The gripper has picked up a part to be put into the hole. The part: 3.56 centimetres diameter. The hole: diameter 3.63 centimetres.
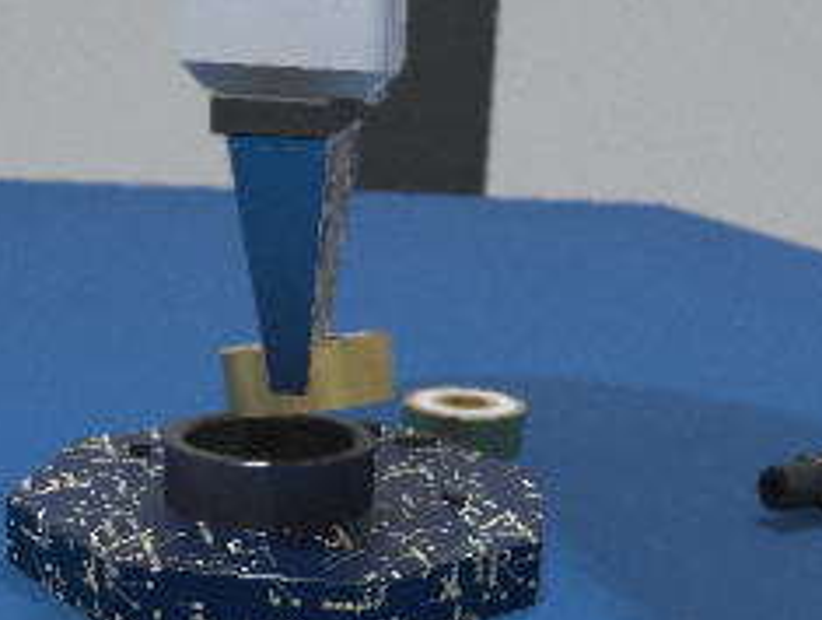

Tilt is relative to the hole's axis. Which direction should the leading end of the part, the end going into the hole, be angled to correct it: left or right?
left
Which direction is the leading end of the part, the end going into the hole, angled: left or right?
right
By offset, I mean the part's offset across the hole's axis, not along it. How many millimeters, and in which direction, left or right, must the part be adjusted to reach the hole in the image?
8.8 mm, left
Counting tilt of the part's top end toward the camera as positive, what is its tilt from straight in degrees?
-8.3°
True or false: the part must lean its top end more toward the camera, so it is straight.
True
